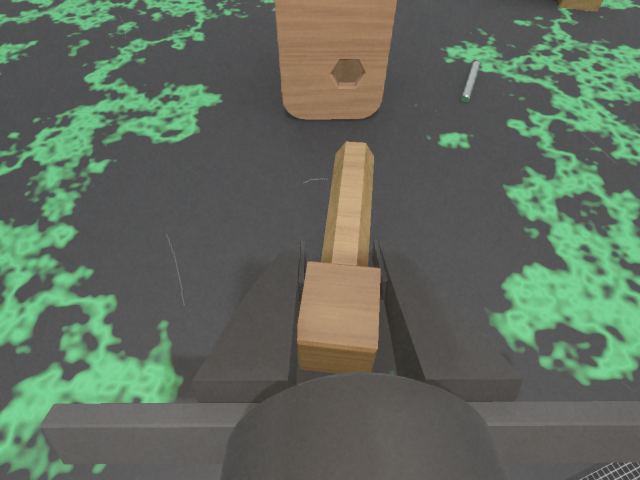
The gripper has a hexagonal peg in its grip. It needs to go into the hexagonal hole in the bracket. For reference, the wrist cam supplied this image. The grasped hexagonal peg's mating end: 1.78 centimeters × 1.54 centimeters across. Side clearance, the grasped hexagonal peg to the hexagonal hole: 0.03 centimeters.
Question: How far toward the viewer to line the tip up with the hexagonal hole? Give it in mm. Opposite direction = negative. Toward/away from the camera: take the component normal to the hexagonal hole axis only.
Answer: +1.0

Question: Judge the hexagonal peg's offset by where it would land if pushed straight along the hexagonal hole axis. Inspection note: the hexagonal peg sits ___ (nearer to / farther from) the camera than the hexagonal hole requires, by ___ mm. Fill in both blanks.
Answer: Farther from, 1.0 mm

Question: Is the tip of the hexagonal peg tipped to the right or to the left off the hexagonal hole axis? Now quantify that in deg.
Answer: right, 7.2°

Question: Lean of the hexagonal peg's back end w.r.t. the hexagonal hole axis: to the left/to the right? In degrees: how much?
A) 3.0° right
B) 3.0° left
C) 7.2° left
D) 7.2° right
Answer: C
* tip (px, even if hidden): (354, 154)
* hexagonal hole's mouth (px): (348, 74)
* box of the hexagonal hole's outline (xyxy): [332, 60, 363, 87]
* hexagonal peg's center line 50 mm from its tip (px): (346, 240)
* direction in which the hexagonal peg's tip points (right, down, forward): [0.13, -0.81, 0.58]
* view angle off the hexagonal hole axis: 31.9°
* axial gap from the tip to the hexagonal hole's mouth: 63.6 mm
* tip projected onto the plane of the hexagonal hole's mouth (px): (348, 76)
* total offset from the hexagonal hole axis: 1.0 mm
